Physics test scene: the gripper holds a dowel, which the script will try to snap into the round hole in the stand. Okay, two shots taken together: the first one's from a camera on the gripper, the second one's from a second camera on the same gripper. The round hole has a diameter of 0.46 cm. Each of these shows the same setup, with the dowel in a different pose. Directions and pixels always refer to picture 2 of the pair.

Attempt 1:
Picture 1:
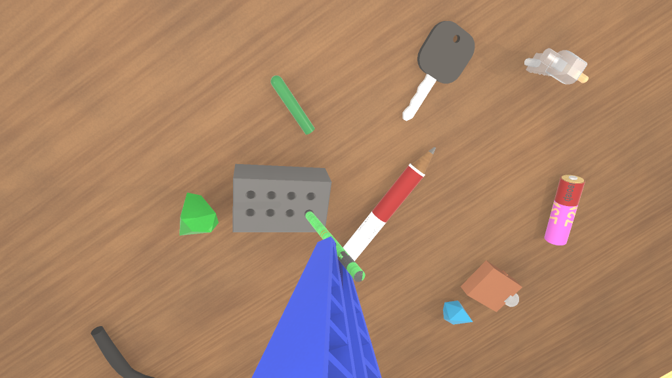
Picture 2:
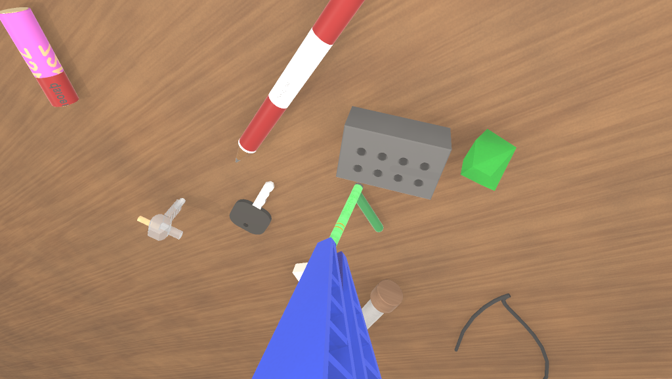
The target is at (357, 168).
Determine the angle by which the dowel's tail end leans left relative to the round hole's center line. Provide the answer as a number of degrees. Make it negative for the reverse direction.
+8
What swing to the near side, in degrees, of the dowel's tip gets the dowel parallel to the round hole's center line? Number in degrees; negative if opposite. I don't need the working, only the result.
-9
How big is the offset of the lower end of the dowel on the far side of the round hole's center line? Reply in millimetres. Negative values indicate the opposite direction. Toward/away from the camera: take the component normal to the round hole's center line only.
-2.4
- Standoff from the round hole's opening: 15.6 mm

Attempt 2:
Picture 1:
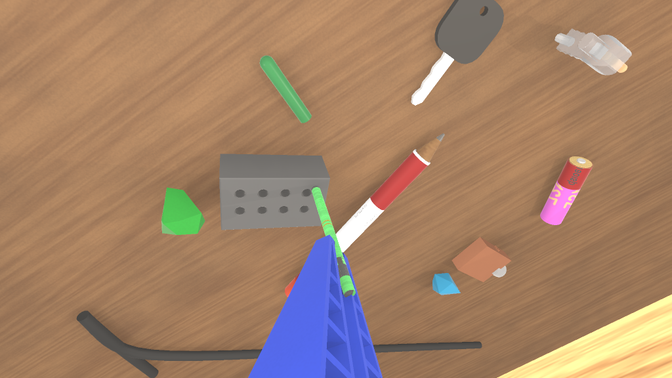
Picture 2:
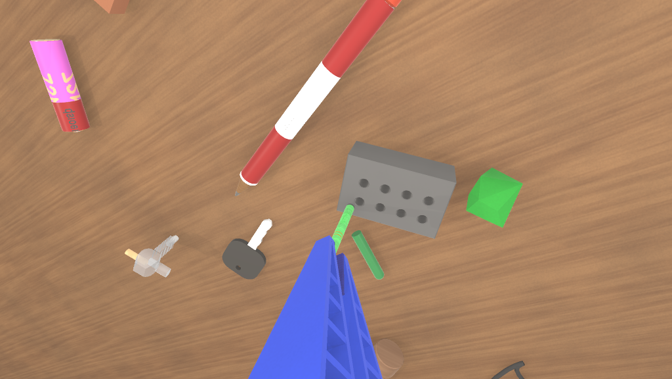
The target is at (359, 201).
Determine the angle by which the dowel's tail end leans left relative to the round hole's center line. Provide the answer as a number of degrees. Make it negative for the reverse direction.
0
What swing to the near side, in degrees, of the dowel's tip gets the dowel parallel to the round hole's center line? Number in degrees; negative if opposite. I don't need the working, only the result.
-1
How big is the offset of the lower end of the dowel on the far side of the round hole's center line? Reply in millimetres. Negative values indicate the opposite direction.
+3.9
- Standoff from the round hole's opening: 1.4 mm

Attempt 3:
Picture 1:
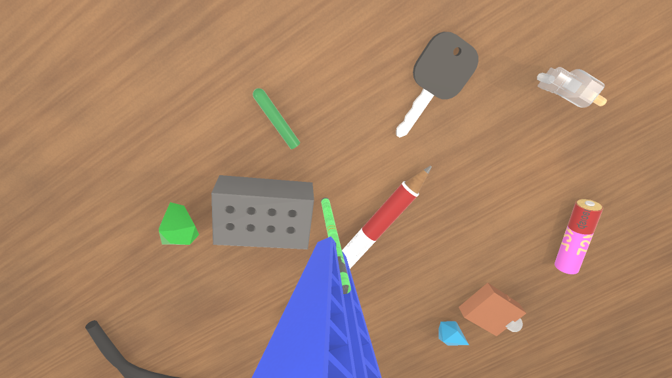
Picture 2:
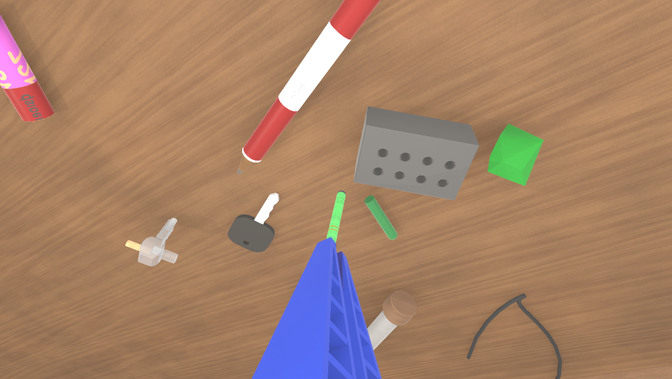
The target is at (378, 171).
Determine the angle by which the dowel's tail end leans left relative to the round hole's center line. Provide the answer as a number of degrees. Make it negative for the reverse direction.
+2
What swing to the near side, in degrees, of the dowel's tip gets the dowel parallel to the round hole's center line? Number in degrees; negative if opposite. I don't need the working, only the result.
0
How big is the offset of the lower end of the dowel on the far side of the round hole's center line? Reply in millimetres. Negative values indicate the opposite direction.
+10.8
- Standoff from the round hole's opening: 5.8 mm

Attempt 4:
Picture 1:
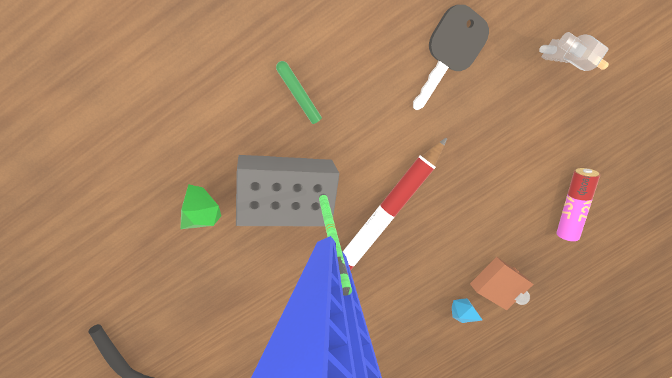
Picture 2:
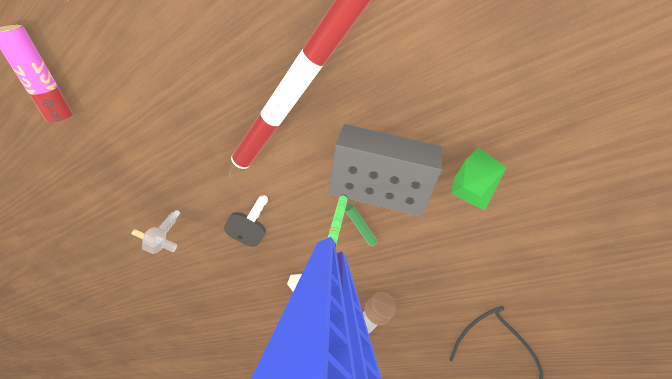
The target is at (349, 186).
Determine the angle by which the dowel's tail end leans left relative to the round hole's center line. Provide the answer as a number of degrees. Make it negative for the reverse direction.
-1
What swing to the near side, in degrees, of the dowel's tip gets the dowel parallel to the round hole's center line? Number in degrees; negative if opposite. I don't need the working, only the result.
+6
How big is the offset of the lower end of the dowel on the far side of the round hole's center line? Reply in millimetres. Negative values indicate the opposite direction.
-0.1
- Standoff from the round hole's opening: 9.4 mm
